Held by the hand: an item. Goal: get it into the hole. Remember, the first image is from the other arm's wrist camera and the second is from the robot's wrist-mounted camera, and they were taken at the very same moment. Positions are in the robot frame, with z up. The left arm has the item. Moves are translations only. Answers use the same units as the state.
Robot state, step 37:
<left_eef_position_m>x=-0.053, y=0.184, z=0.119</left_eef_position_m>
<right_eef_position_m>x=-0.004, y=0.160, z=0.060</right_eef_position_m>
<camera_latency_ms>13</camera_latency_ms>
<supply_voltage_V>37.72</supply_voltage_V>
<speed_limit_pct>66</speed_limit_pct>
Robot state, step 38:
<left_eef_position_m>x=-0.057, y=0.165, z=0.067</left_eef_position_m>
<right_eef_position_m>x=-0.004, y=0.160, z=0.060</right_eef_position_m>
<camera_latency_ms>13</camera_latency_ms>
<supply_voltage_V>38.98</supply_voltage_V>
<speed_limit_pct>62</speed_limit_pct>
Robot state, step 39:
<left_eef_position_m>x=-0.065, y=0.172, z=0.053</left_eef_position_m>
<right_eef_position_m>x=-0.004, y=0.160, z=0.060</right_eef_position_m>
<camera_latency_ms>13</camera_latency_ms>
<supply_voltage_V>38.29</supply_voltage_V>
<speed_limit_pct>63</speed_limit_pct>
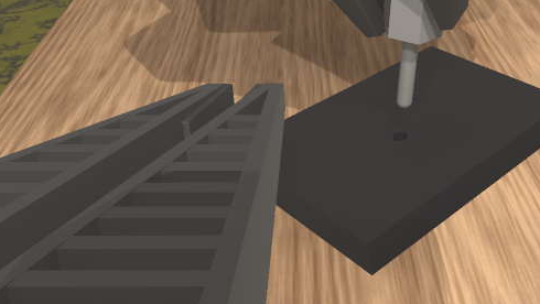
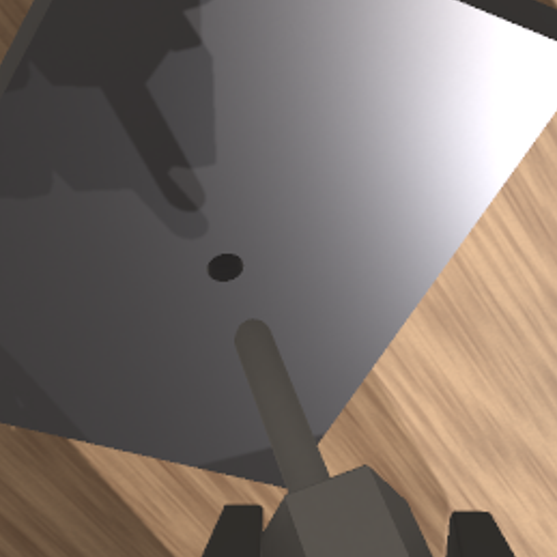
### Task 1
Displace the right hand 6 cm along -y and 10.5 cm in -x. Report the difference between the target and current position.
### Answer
x=-0.105, y=-0.060, z=0.000
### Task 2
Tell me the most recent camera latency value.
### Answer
13 ms
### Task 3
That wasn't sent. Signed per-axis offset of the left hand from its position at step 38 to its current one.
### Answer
x=-0.008, y=0.007, z=-0.014
